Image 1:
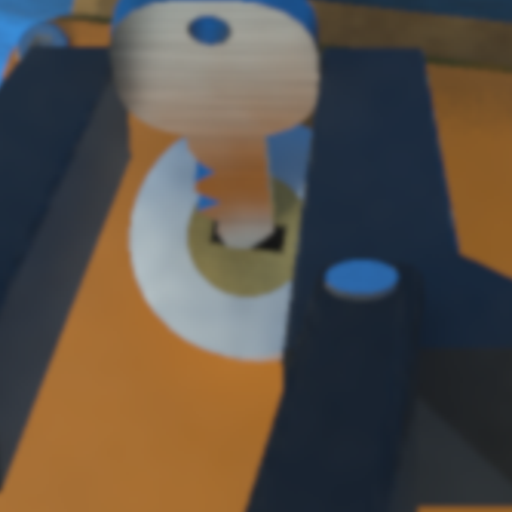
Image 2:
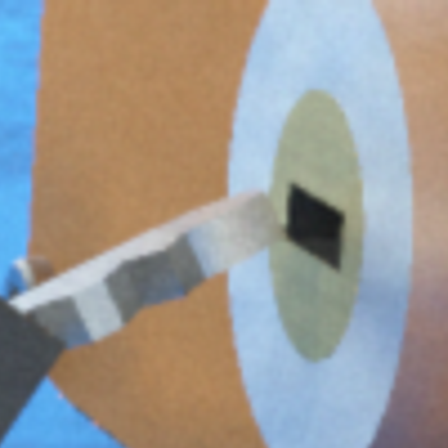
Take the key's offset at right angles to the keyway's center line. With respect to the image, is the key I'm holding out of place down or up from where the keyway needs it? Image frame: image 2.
up

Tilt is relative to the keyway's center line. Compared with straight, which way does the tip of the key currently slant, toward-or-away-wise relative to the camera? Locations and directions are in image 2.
Toward the camera

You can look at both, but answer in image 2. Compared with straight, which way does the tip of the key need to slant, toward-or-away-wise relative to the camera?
Away from the camera

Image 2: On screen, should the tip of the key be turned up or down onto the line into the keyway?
down

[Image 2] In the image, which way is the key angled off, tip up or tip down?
Tip up

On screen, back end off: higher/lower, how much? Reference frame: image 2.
Lower, 26°
